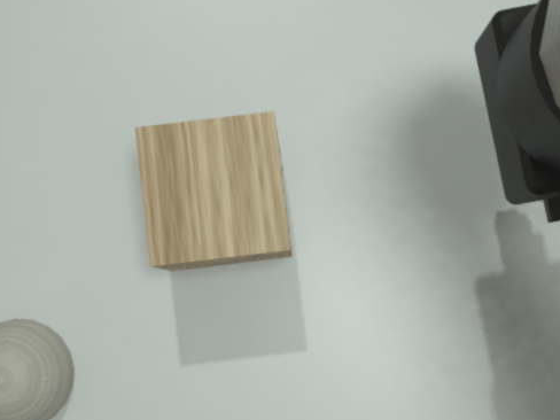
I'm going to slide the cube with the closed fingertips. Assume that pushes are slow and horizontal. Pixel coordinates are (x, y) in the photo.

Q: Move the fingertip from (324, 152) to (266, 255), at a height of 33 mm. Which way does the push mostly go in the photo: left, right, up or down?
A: down

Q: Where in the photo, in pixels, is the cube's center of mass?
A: (219, 196)

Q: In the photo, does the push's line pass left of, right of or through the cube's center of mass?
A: Right of it

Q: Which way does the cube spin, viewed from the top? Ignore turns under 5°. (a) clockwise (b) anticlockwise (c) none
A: a
